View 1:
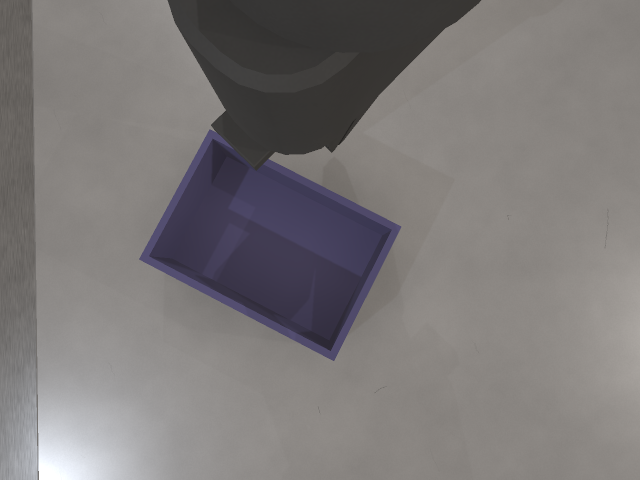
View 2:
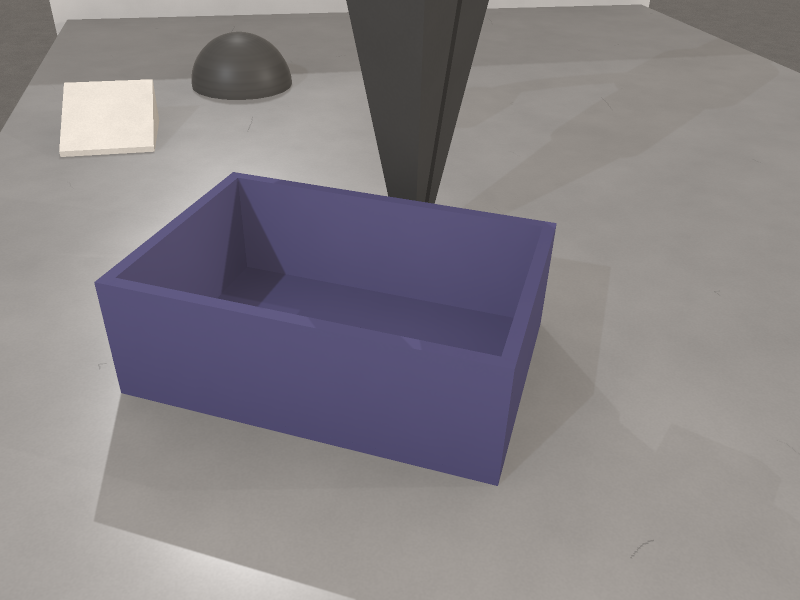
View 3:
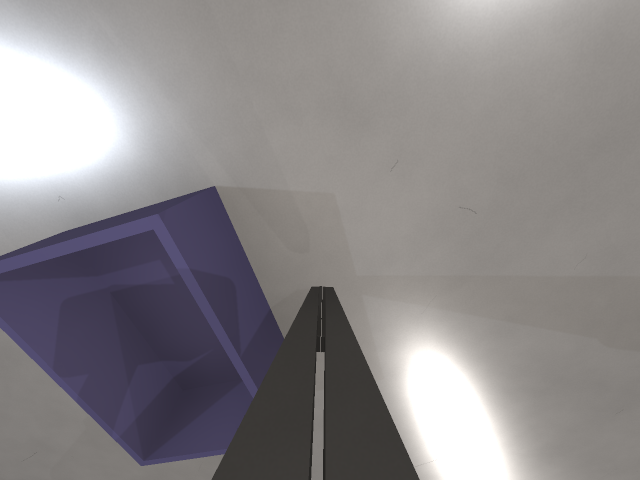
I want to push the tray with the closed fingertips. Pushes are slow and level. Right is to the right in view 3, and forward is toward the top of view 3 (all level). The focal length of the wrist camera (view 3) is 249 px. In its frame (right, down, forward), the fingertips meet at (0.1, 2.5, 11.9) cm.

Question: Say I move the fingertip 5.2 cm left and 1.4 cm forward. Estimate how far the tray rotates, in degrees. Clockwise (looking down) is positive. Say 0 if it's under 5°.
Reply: -21
